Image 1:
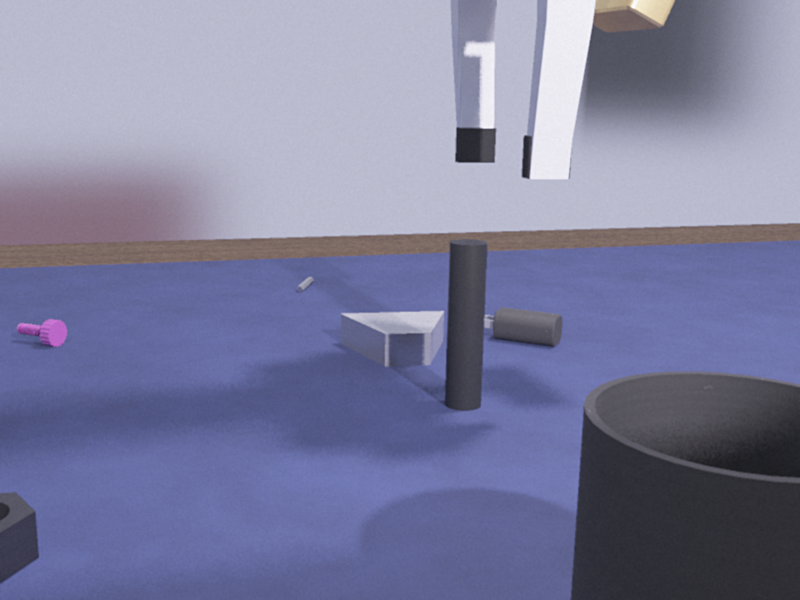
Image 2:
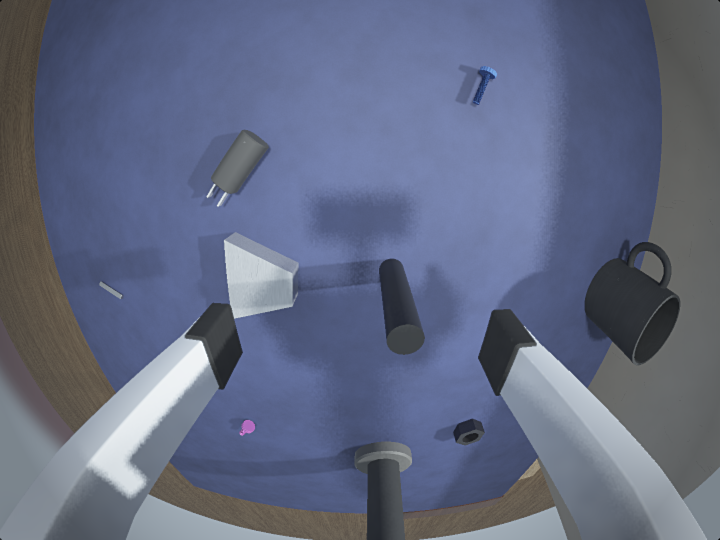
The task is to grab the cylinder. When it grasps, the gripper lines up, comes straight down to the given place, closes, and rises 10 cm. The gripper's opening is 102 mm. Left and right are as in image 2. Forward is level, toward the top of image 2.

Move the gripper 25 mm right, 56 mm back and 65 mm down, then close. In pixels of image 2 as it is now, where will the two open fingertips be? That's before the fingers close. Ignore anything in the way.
[324, 342] and [466, 342]

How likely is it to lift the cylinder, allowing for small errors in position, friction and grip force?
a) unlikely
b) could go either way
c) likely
a
